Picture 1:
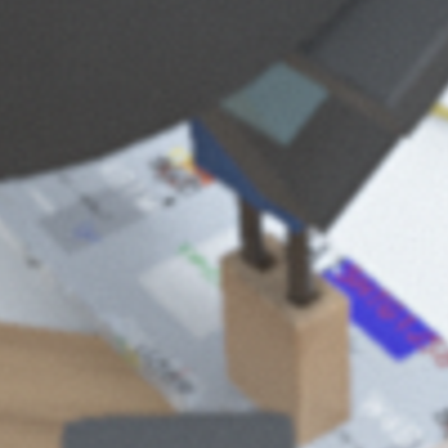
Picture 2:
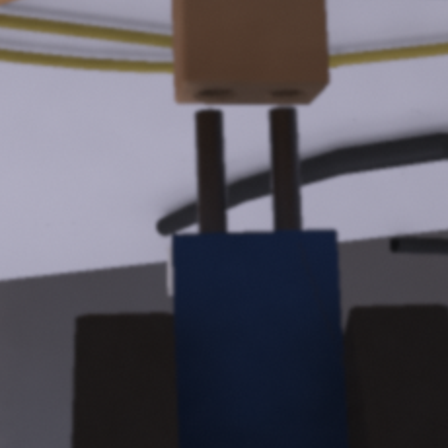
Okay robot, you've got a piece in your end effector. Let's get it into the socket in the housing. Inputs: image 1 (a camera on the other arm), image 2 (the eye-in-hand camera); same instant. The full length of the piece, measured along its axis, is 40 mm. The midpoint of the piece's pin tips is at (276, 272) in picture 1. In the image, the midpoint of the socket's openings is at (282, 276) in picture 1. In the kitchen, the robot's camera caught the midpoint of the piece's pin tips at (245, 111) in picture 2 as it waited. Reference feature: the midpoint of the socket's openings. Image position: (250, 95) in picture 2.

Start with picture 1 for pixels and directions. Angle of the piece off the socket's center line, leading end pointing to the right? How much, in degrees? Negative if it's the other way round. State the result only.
0
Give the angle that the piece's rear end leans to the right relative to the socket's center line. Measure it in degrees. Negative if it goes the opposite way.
0
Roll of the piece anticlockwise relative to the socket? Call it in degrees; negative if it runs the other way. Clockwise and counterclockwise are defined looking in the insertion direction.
7
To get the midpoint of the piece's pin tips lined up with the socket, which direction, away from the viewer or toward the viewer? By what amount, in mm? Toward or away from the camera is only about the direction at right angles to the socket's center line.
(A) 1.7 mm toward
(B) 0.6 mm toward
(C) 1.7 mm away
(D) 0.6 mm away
C
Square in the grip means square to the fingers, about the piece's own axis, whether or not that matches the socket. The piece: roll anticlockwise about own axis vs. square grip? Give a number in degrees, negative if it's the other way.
0
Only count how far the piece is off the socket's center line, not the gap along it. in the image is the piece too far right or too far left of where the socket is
too far left
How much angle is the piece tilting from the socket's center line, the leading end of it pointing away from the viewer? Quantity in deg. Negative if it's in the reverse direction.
0
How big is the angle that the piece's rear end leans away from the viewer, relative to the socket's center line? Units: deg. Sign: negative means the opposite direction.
0
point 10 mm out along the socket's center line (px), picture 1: (279, 212)
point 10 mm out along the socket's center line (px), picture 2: (253, 184)
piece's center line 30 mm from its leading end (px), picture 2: (257, 389)
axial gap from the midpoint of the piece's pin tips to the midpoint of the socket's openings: 2.2 mm
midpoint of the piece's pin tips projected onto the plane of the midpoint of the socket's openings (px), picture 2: (244, 91)
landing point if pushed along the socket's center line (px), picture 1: (277, 286)
